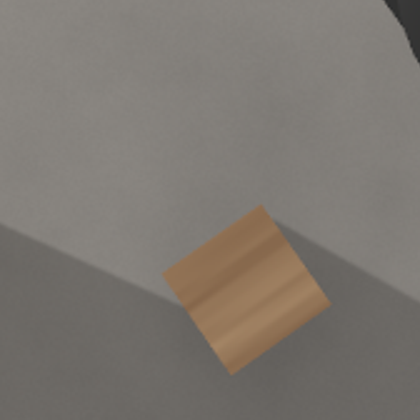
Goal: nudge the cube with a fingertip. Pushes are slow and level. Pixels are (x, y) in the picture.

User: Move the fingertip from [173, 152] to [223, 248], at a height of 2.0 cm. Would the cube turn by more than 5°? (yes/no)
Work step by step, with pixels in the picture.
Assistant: In the picture, it goes mostly down.
The center of mass is at [245, 290].
The push's line passes through the center of mass.
Pushing down, through the center of mass, slides it with almost no turn.
Answer: no
